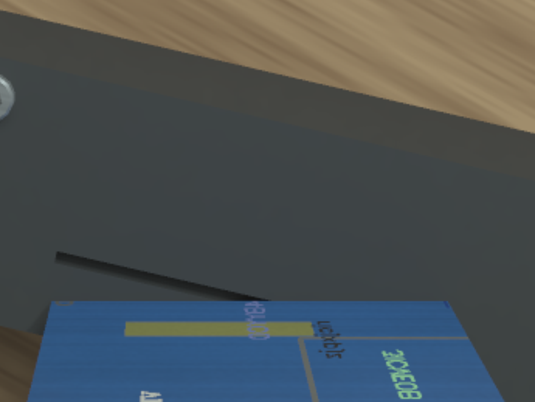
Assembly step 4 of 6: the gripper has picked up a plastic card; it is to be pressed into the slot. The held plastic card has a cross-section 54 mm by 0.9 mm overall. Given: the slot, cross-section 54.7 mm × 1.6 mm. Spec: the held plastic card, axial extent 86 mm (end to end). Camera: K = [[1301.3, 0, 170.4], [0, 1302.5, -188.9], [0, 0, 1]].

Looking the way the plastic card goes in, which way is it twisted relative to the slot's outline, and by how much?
Counterclockwise, 13°

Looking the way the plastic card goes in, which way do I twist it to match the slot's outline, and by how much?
Clockwise, 13°
